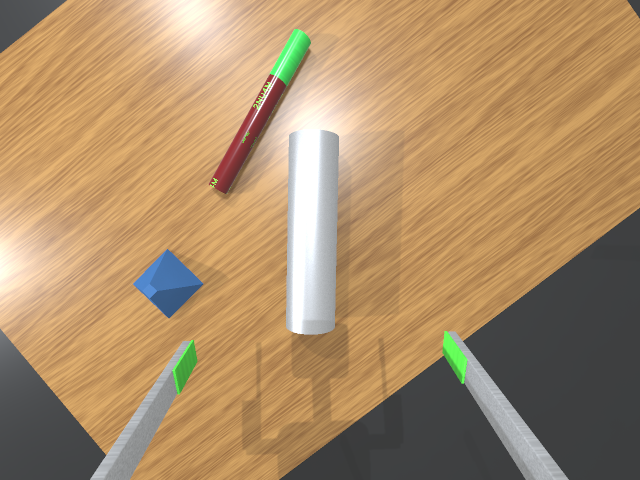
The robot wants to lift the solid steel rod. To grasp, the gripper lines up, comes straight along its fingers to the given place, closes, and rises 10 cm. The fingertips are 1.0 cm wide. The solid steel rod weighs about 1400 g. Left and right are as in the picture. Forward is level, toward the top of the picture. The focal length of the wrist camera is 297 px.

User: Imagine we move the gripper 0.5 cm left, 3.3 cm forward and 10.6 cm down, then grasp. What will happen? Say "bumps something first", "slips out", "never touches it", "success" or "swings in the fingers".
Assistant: slips out

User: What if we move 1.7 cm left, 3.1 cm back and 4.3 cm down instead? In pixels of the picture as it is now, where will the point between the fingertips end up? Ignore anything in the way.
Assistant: (287, 372)

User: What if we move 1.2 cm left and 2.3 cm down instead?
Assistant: (294, 326)

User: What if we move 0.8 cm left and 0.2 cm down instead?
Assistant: (299, 343)

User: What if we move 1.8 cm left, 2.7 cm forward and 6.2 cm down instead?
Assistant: (287, 259)

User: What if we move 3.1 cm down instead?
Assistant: (319, 320)

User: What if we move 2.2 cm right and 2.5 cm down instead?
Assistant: (366, 324)

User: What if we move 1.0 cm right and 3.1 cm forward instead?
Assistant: (345, 266)
